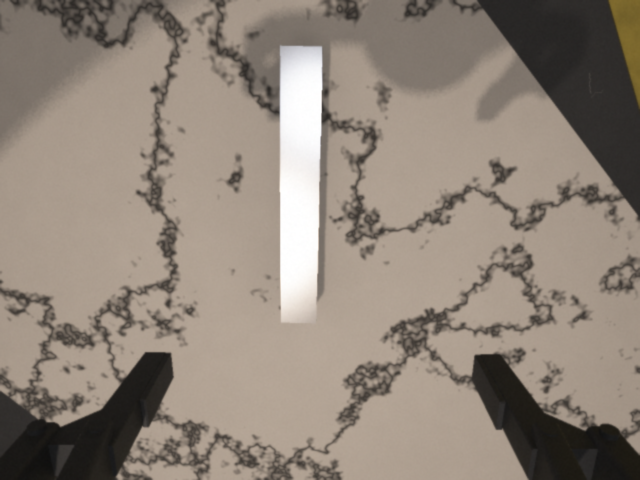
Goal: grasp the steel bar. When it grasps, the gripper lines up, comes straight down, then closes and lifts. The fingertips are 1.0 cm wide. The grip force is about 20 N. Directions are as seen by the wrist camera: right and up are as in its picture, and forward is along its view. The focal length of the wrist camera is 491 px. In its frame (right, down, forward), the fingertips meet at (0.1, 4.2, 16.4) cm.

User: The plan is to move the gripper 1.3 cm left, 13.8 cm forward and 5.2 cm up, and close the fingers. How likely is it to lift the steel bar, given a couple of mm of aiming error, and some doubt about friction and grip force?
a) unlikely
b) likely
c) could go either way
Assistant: a

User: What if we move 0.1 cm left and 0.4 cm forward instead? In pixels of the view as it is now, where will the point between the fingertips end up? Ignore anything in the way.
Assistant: (319, 363)

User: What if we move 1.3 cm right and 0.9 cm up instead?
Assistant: (361, 337)
